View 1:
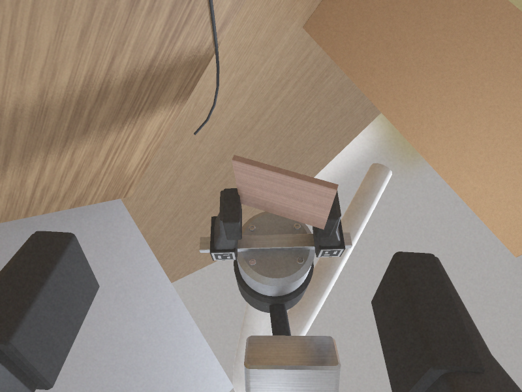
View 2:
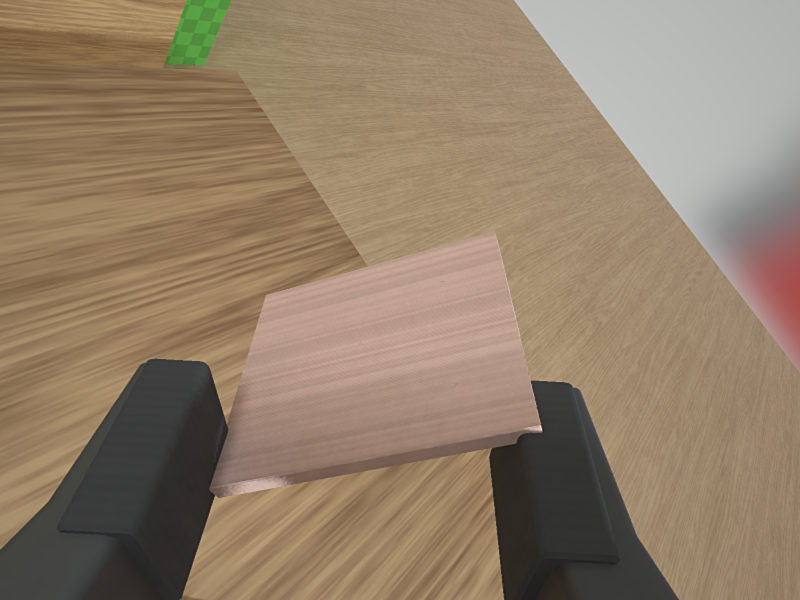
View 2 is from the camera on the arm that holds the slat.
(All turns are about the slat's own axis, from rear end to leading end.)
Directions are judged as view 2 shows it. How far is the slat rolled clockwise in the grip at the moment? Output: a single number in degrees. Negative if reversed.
-22
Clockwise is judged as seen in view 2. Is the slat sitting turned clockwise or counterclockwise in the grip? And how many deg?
Counterclockwise, 22°
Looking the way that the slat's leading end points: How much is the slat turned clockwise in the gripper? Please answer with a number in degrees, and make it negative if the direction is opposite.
-22
